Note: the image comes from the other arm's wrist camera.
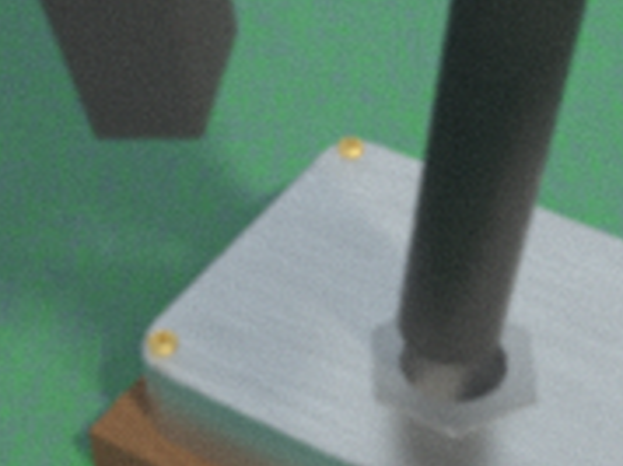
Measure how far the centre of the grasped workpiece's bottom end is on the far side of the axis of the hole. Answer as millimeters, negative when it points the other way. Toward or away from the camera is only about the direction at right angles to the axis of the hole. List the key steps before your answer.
Lower end at [449, 322], hole at [453, 361]
Gap along the axis ≈ 11.9 mm
Pushed straight in, it lands at [446, 366]
Its miss has a component of 5.8 px towards the camera
Scale that way ≈ 3.91 px/mm
Offset = 5.8 / 3.91 = 1.5 mm
Answer: -1.5
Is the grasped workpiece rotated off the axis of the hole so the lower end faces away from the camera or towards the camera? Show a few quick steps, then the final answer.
If it were straight, the grasped workpiece would be seen about 44° from end-on
It's seen about 39° from end-on
Its rear end leans 44 - 39 = 5° towards the camera, so its lower end points away from the camera
Answer: Away
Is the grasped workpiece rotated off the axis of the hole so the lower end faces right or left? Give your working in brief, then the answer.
Lower end at [449, 322]
50 mm back along its center line: [491, 125]
If it were straight, that would be at [467, 105]
The difference has a component of 25.3 px right
At about 6.26 px/mm, that's 25.3 / 6.26 = 4.0 mm
Its rear end leans asin(4.0 / 50) = 5° that way, so its lower end points left
Answer: Left
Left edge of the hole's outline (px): [399, 356]
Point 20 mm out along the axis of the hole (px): [460, 285]
